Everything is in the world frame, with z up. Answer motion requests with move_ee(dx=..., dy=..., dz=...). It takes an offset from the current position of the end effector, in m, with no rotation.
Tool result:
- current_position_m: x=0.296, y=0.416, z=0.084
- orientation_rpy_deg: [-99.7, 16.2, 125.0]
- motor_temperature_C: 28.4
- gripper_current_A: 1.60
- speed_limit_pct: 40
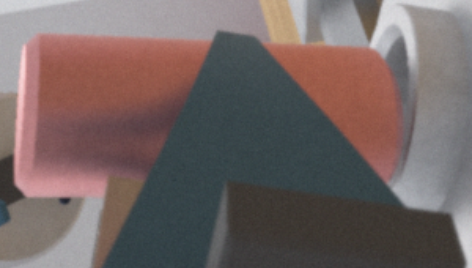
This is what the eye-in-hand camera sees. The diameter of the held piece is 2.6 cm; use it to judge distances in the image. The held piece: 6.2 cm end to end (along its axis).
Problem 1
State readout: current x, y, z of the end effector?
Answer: x=0.296, y=0.416, z=0.084

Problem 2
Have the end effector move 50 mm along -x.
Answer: move_ee(dx=-0.050, dy=0.000, dz=0.000)
